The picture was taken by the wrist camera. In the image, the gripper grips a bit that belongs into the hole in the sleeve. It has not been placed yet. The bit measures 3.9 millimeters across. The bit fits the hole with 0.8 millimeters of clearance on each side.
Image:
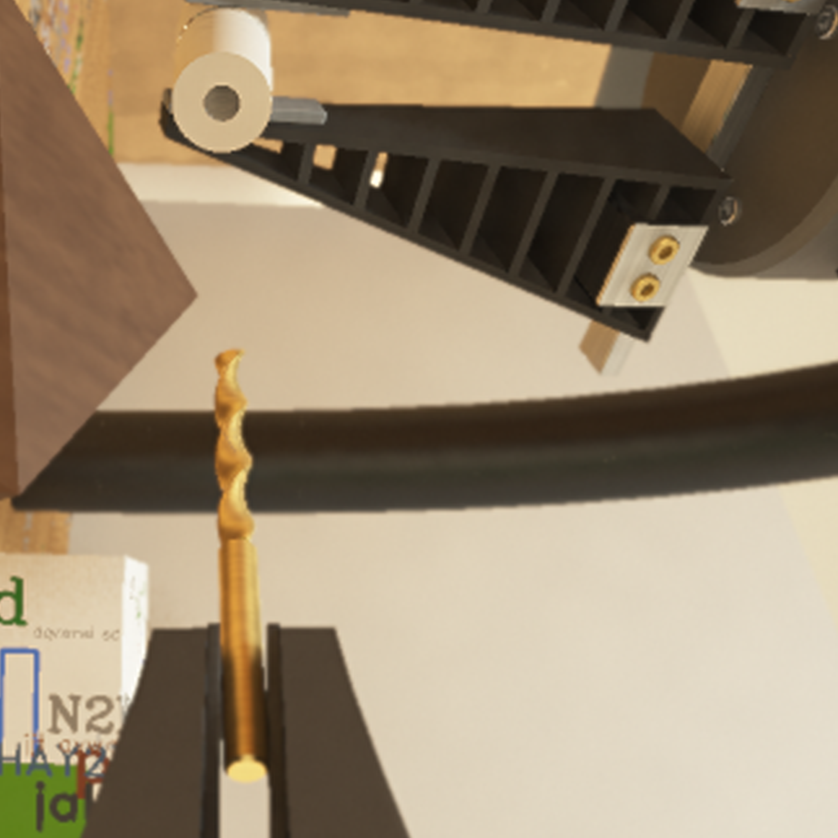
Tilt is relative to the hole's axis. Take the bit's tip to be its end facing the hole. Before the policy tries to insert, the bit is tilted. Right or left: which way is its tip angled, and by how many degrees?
Left, 2 degrees

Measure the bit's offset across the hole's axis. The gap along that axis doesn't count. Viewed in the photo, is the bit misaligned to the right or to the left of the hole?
Right

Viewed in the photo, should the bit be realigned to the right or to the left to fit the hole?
Left

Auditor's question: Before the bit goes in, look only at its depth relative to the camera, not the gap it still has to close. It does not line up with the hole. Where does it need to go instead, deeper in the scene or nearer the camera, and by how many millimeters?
Nearer the camera, 2 mm

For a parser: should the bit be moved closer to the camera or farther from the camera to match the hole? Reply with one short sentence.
It should be moved closer to the camera.

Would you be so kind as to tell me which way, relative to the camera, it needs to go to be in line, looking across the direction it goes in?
Toward the camera
